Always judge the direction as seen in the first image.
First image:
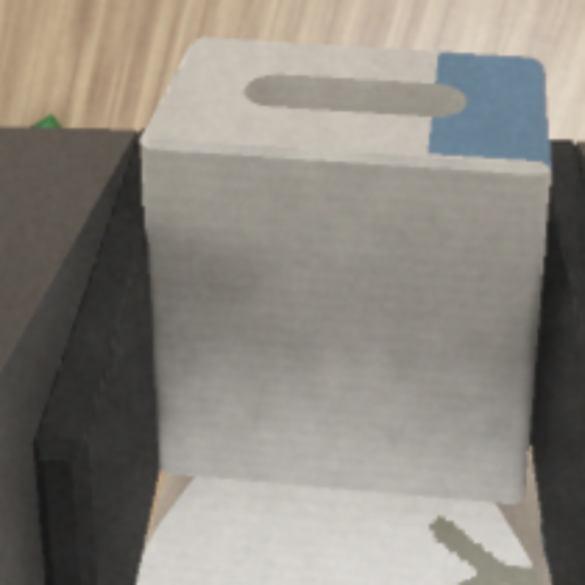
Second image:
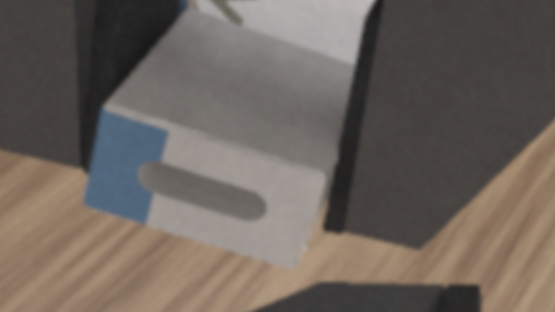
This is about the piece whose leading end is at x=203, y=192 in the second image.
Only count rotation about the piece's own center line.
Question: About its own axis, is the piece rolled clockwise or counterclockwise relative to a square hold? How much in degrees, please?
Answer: 5° clockwise
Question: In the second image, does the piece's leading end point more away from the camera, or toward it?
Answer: toward
